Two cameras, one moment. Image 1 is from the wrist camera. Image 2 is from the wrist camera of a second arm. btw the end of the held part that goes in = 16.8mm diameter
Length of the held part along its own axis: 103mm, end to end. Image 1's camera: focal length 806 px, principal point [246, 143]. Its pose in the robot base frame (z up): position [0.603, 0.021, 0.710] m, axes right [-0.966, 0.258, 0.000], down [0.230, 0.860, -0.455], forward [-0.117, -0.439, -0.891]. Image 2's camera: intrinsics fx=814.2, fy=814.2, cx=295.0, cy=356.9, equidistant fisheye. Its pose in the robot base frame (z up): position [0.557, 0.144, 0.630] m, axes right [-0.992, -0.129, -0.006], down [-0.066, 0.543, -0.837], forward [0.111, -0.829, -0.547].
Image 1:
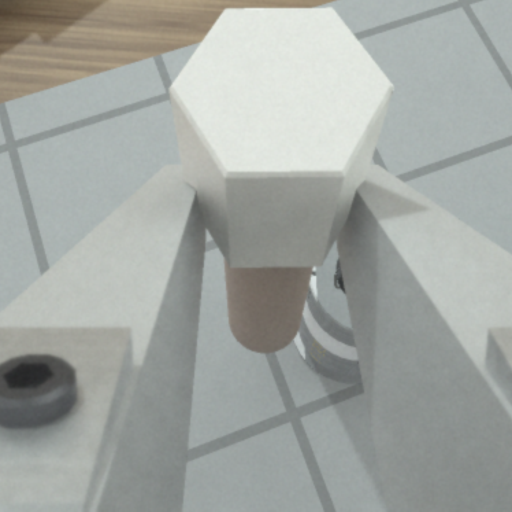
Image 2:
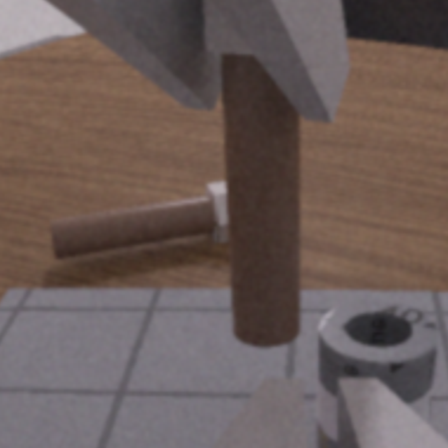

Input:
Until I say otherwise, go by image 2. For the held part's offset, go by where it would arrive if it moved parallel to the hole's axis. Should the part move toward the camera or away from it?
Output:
away

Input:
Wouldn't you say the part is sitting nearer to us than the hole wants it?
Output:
Yes
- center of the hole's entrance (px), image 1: [371, 272]
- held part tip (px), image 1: [264, 316]
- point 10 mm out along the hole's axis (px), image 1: [377, 258]
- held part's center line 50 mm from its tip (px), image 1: [270, 241]
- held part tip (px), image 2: [266, 329]
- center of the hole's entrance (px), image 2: [378, 328]
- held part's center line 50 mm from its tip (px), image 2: [261, 133]
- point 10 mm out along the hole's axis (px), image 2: [380, 293]
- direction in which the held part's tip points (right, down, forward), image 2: [0.01, 0.84, 0.55]
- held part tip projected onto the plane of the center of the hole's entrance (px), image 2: [266, 329]
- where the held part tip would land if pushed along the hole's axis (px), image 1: [264, 316]
